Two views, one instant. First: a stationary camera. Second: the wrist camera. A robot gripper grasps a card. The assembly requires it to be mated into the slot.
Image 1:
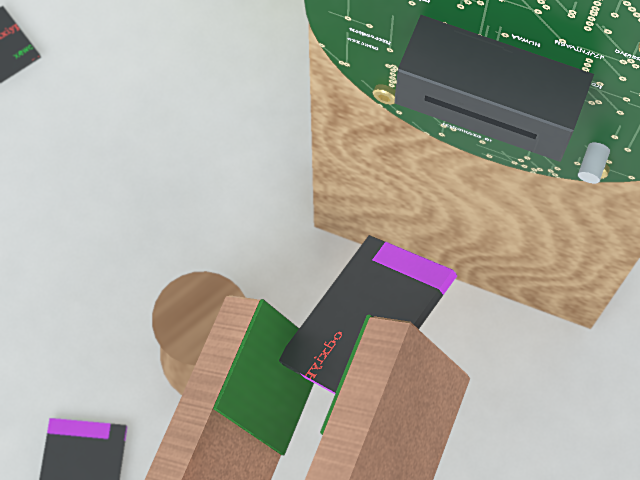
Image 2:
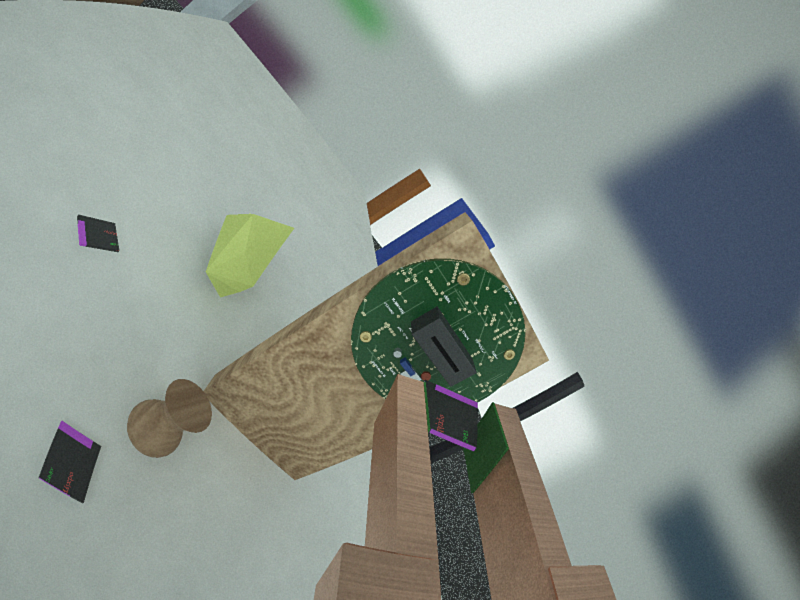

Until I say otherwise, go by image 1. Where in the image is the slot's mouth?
(480, 117)

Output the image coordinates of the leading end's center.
(412, 254)

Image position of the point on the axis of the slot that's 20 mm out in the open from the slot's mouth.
(447, 201)

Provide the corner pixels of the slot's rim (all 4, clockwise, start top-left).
(425, 95), (537, 134), (535, 139), (424, 100)

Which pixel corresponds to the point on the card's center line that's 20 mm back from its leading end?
(353, 334)

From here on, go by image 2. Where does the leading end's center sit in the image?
(450, 393)

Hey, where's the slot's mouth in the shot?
(445, 355)

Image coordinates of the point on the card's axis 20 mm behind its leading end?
(446, 418)

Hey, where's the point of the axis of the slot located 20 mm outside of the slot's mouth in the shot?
(449, 378)

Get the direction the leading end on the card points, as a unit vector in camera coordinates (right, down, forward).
[0.19, -0.23, 0.95]

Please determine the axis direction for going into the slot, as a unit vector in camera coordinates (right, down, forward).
[0.01, -0.40, 0.92]

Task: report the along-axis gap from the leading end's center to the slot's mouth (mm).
33.4

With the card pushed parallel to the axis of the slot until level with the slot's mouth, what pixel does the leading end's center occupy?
(443, 350)

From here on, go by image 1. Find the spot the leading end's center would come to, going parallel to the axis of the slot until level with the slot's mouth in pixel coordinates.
(468, 112)

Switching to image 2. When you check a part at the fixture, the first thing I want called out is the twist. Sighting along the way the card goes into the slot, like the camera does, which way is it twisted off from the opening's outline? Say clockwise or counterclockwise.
counterclockwise

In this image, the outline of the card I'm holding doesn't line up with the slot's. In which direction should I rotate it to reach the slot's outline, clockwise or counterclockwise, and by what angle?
Clockwise, 35.2°.

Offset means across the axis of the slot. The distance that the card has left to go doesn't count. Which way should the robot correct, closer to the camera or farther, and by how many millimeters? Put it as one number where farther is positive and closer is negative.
+2.6 mm

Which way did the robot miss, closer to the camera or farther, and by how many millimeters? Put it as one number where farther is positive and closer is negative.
-2.6 mm

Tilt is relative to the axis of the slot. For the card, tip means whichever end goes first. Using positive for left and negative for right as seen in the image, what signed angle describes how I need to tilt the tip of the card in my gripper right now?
8.3°

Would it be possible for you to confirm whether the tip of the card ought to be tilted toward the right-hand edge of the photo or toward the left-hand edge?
It ought to be tilted toward the left-hand edge.

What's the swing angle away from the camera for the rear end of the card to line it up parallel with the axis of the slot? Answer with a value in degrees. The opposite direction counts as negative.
12.2

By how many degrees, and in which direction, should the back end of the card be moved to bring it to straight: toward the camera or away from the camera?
12.2°, away from the camera

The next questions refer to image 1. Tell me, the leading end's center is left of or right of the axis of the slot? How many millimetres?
2.7 mm left

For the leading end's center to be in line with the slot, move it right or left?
right
